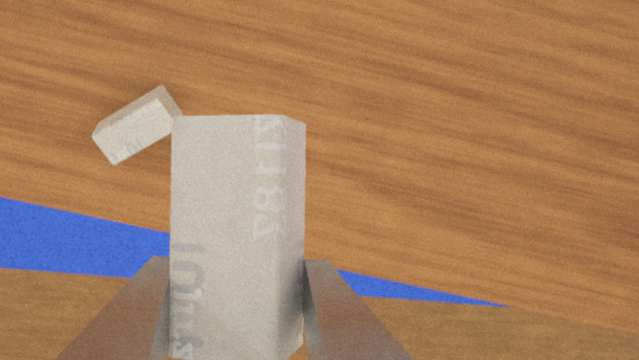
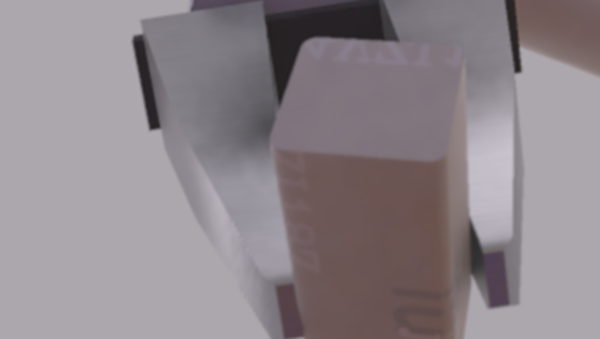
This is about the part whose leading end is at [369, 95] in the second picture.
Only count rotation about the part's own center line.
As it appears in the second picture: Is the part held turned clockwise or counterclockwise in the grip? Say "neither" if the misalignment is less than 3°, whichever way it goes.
clockwise

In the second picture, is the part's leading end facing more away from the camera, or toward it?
toward

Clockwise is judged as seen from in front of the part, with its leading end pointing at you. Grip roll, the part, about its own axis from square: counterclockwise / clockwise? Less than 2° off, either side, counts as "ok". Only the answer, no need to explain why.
clockwise

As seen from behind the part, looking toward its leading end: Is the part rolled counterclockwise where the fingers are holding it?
yes

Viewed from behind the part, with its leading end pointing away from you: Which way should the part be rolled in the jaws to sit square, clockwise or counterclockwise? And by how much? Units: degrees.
clockwise, 19°
